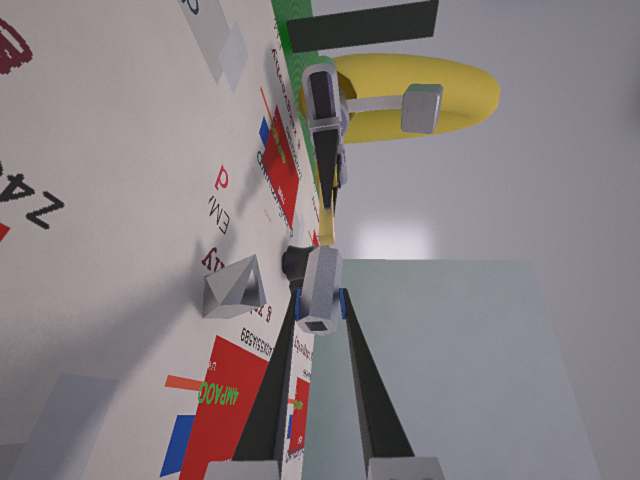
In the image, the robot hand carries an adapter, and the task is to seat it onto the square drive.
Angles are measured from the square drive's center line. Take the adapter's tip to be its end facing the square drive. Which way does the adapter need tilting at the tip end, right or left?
Left
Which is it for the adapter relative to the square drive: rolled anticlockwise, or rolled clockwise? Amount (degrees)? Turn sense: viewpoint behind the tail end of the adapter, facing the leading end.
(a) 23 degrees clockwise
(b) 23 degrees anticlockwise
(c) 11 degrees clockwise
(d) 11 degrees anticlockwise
d
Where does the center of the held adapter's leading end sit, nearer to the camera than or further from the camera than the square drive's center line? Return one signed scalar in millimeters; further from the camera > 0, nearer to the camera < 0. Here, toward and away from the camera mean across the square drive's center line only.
+3.0
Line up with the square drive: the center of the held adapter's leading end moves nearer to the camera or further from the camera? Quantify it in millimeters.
3.0 mm nearer
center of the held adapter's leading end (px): (326, 256)
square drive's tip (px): (326, 240)
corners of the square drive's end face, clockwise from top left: (318, 235), (333, 234), (334, 244), (320, 245)
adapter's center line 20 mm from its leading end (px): (322, 282)
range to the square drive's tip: 18.7 cm
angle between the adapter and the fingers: 24 degrees
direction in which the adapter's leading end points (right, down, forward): [0.12, -0.72, 0.69]
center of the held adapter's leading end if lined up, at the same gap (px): (326, 253)
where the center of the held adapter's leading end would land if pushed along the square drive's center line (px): (326, 243)
